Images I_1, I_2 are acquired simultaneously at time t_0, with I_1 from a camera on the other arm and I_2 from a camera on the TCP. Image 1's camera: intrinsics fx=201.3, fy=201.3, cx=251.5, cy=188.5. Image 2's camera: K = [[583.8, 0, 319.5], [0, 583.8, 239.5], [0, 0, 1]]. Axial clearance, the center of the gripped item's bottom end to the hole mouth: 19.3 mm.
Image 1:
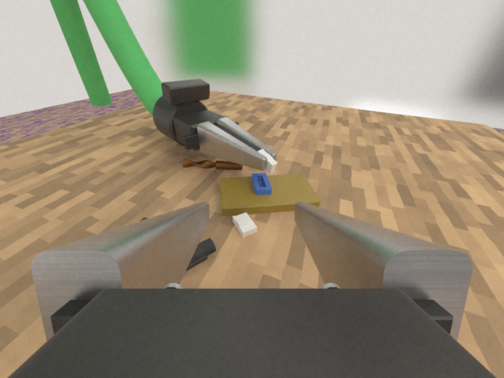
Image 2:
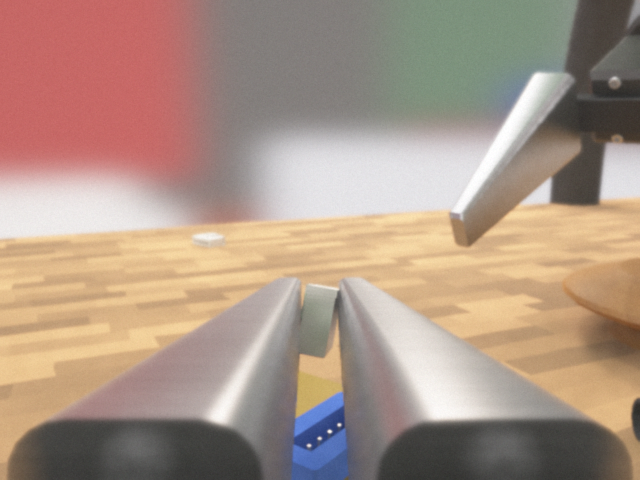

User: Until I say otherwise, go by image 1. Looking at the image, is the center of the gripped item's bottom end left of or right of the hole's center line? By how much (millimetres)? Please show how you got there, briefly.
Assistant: Bottom at x=265, y=166, hole at x=261, y=181
Gap along the axis ≈ 19.3 mm
Pushed straight in, it lands at x=264, y=180
Its miss has a component of 2.8 px right
Scale that way ≈ 0.83 px/mm
Offset = 2.8 / 0.83 = 3.4 mm
=> 3.4 mm right

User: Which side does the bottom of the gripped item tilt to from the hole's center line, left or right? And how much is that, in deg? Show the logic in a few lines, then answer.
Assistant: Bottom at x=265, y=166
10 mm back along its center line: x=266, y=160
If it were straight, that would be at x=266, y=159
The difference has a component of 0.7 px right
At about 0.89 px/mm, that's 0.7 / 0.89 = 0.8 mm
Its top leans asin(0.8 / 10) = 5° that way, so its bottom points left
=> 5° left

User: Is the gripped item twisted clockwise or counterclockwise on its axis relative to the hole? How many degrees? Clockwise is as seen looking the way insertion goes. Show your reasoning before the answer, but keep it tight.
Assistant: Across its bottom, its midline runs from x=259, y=160 to x=272, y=173
Matched to the hole, that would run from x=263, y=159 to x=267, y=174
So it's rolled about 30° counterclockwise
=> 30° counterclockwise

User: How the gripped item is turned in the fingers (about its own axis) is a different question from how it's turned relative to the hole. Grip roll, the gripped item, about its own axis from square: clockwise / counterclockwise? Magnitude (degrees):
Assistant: 6° clockwise

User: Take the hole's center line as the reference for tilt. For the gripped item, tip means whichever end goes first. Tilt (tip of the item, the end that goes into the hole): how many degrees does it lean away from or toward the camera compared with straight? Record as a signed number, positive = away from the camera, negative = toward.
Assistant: 17°

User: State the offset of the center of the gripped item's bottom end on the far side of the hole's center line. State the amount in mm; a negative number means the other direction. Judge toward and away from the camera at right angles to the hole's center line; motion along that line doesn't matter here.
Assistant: 1.8

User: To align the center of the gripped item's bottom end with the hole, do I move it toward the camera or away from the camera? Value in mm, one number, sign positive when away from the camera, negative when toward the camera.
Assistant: -1.8
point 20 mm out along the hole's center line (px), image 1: x=262, y=166
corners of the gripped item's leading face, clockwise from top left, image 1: x=256, y=161, x=261, y=159, x=274, y=172, x=269, y=174
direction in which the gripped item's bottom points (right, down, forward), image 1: [-0.08, 0.58, 0.81]
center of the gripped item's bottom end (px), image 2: x=315, y=350
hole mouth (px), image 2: x=329, y=425
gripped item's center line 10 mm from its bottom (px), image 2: x=322, y=310
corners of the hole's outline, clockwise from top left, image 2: x=287, y=441, x=345, y=404, x=368, y=411, x=311, y=451
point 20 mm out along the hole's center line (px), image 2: x=329, y=350
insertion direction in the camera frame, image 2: [0.00, 0.98, 0.18]
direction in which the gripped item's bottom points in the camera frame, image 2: [-0.18, 0.98, -0.07]
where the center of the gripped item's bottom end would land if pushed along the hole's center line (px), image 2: x=315, y=423

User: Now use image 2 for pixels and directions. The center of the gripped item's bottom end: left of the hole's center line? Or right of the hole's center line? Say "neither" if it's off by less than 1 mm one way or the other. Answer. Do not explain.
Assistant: left

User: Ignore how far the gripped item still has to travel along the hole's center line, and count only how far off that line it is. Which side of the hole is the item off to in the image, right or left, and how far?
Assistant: Left, 3.6 mm
